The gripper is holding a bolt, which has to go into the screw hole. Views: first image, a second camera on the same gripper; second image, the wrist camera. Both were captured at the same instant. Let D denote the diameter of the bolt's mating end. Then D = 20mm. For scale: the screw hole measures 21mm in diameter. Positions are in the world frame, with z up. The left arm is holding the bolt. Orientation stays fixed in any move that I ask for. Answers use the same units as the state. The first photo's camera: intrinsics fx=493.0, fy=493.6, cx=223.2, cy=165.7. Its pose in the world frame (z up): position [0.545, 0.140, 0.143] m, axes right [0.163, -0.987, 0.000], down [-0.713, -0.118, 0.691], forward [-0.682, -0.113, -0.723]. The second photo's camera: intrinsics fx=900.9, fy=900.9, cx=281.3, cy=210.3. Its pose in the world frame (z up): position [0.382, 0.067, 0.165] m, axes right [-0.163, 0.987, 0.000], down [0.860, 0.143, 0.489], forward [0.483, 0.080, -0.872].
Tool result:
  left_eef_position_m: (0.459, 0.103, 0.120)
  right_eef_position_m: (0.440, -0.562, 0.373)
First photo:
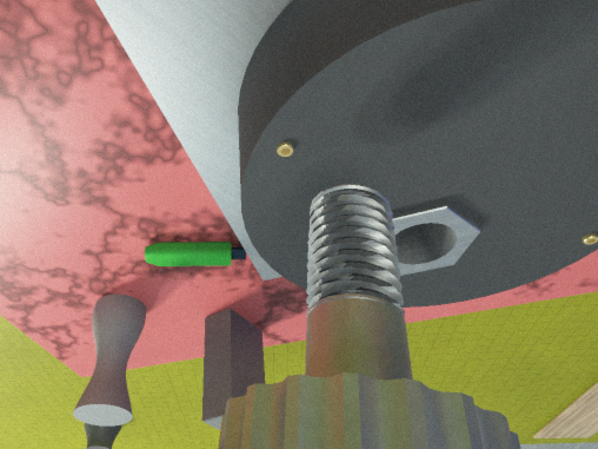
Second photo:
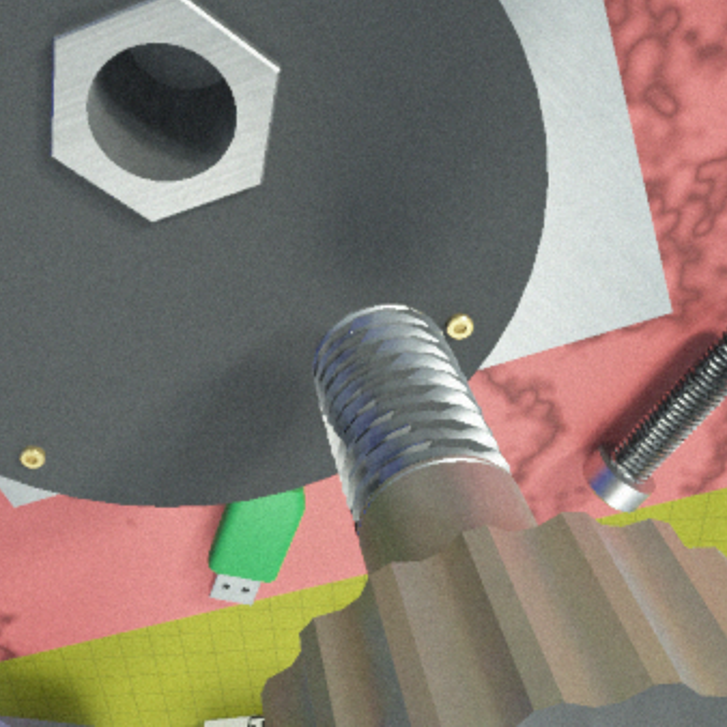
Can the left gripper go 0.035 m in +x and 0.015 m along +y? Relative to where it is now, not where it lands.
(0.035, 0.015, 0.000)
